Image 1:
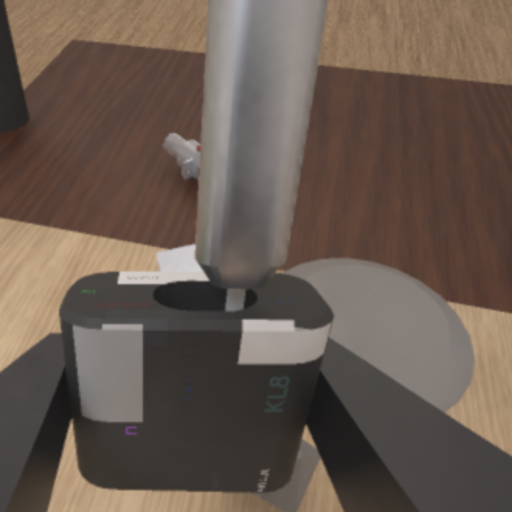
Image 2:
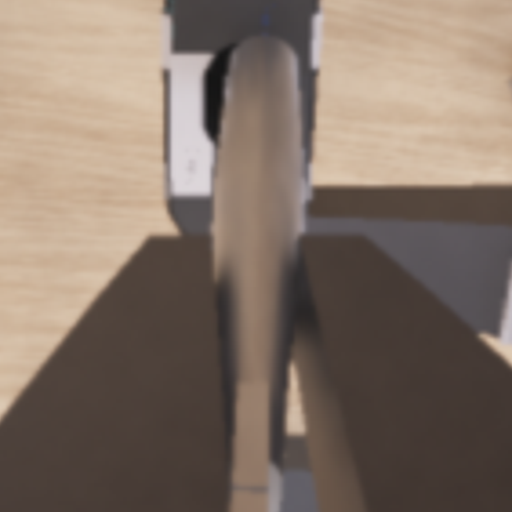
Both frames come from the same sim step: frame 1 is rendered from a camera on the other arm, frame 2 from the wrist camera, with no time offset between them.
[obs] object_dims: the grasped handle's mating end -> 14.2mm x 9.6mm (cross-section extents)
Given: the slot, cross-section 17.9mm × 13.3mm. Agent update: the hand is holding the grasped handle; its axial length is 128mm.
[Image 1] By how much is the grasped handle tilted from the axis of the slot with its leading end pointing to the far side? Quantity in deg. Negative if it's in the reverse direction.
-3
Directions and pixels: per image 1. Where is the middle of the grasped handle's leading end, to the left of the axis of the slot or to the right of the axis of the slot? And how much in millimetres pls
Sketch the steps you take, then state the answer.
Leading end at (237, 282), slot at (204, 294)
Gap along the axis ≈ 3.1 mm
Pushed straight in, it lands at (235, 300)
Its miss has a component of 30.9 px right
Scale that way ≈ 5.98 px/mm
Offset = 30.9 / 5.98 = 5.2 mm
Answer: Right, 5.2 mm
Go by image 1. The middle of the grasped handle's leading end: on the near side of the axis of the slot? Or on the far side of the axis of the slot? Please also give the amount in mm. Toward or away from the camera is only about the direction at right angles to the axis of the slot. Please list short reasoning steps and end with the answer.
Image 1: leading end at (237, 282), slot at (204, 294)
Image 2: leading end at (262, 76), slot at (244, 101)
Let g be the gap along the axis, d the offset away from image 1's camera, and s the offset to the right in image 1
s ≈ 5.2 mm
In image 1 it looks 2.2 mm out along the axis: 0.92 g + 0.39 d - 0.01 s = 2.2
In image 2 it looks 2.8 mm across the axis (right is positive): -0.97 d + 0.25 s = 2.8
Solving: g = 3.1 mm, d = -1.5 mm
Answer: Near side, 1.5 mm
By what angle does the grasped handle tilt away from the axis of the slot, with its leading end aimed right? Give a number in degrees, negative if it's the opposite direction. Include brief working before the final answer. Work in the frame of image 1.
Leading end at (237, 282)
30 mm back along its center line: (261, 56)
If it were straight, that would be at (264, 55)
The difference has a component of 2.8 px left
At about 8.13 px/mm, that's 2.8 / 8.13 = 0.3 mm
Its tail end leans asin(0.3 / 30) = 1° that way, so its leading end points right
Answer: 1
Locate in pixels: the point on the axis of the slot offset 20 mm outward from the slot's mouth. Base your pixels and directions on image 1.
(214, 167)
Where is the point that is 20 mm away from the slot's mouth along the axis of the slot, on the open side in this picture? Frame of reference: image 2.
(248, 151)
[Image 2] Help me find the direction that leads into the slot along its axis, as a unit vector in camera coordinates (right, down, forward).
[0.06, -0.51, 0.86]
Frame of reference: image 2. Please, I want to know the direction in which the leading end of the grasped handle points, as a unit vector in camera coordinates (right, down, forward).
[0.11, -0.51, 0.85]
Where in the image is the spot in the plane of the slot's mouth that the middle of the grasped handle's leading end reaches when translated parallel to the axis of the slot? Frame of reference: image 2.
(261, 69)
